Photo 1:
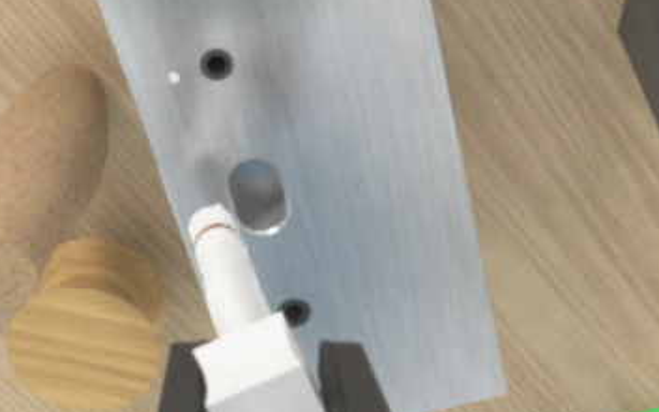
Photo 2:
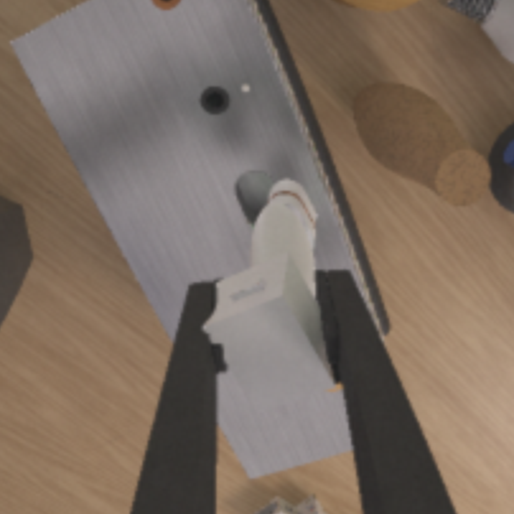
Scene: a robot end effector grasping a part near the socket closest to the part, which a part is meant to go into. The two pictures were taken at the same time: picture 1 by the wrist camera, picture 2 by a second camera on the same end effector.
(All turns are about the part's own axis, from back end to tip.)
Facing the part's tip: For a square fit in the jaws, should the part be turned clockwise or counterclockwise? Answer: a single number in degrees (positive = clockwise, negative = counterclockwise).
-23
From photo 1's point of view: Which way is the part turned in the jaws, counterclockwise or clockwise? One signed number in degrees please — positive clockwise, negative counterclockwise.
-23
